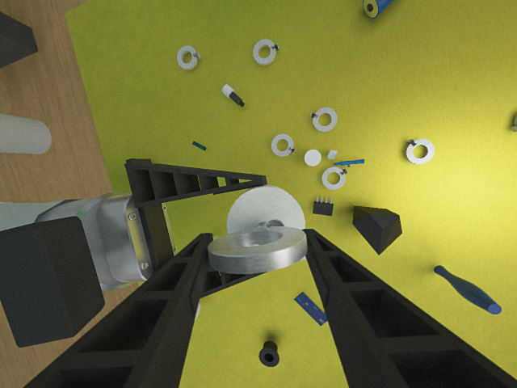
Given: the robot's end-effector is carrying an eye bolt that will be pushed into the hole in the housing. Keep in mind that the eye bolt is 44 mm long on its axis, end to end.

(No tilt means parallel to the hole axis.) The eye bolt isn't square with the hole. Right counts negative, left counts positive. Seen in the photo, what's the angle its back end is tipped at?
8°

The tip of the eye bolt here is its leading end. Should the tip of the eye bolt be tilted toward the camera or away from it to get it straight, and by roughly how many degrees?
Toward the camera, 3°

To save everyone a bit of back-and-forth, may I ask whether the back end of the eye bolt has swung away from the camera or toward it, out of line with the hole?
Toward

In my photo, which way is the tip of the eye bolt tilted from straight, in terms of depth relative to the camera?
Away from the camera

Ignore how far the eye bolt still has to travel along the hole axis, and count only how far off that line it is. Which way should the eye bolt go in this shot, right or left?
It should go right.
